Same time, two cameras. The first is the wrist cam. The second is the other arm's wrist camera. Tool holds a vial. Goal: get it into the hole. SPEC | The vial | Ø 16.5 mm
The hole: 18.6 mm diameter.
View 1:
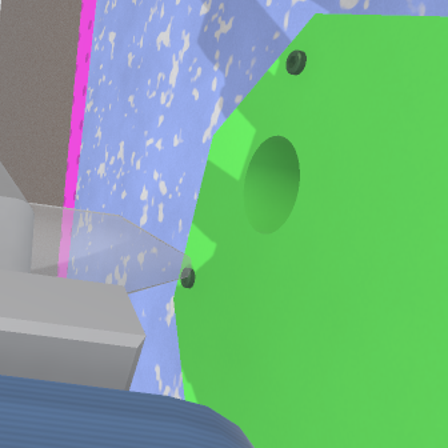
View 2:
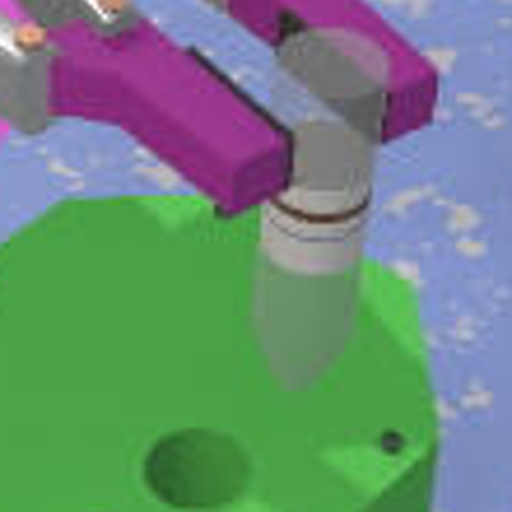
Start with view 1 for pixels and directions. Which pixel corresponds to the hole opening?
[269, 184]

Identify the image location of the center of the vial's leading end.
[187, 266]

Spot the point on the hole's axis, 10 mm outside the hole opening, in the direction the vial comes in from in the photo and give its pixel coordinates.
[219, 176]

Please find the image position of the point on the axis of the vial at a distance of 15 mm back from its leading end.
[112, 256]

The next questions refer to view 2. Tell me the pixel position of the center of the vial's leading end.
[295, 385]

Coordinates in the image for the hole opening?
[197, 468]

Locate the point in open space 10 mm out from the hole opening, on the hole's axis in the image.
[197, 430]

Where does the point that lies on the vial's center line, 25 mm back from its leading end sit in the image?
[307, 281]

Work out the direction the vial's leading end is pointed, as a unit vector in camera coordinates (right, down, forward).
[-0.05, 0.64, 0.77]

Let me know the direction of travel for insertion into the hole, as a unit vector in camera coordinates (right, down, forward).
[-0.01, 0.64, 0.77]

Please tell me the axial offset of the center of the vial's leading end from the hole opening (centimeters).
0.93

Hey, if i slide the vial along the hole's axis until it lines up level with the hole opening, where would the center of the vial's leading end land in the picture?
[292, 420]

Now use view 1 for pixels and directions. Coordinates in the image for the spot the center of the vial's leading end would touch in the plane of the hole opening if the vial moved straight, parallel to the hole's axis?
[232, 273]

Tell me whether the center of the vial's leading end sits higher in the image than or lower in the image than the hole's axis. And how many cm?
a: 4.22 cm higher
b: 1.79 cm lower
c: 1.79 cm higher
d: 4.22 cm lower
b

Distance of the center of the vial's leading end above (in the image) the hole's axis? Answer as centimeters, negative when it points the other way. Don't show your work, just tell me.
-1.79

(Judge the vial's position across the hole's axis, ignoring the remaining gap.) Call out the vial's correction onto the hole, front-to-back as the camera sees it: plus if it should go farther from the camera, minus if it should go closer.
-9.3 mm

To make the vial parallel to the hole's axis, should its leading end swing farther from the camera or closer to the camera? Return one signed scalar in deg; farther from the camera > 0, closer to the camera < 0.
2

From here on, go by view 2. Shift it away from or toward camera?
Toward

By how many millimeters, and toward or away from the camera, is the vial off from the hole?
11.7 mm away from the camera.
